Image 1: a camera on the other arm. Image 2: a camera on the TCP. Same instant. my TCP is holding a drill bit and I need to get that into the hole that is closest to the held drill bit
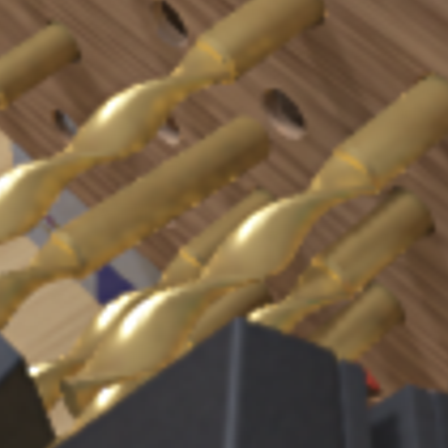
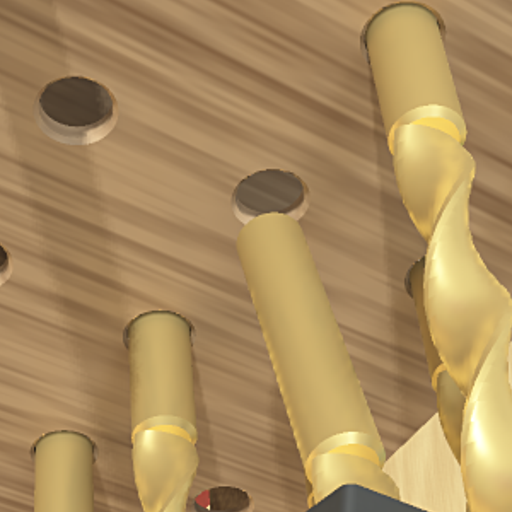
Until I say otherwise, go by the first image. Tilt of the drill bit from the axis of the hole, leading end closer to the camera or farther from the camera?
farther

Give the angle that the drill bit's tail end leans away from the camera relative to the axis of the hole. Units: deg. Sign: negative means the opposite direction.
-9

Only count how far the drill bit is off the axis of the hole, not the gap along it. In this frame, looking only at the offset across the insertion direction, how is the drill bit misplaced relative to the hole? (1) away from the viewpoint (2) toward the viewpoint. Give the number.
1

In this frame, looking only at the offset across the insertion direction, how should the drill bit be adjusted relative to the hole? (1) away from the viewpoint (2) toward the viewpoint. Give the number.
2

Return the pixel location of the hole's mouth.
(283, 113)

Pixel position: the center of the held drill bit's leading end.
(254, 136)

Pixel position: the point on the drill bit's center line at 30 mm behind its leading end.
(69, 255)

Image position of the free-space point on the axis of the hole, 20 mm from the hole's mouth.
(162, 205)

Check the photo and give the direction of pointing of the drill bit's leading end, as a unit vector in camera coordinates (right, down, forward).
[0.70, -0.47, 0.54]

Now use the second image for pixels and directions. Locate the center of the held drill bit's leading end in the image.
(268, 238)

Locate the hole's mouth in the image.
(270, 200)

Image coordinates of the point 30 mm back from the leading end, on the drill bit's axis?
(344, 461)

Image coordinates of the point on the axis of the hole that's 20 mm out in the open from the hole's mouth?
(291, 359)

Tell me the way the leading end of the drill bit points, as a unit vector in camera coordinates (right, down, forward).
[-0.18, -0.64, 0.75]

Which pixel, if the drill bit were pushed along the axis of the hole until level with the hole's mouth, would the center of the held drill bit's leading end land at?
(264, 204)

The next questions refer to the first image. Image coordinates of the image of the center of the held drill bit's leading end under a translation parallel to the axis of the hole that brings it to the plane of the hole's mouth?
(281, 116)

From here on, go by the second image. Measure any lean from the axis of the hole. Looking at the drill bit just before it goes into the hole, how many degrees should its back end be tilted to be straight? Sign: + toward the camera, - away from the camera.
-7°
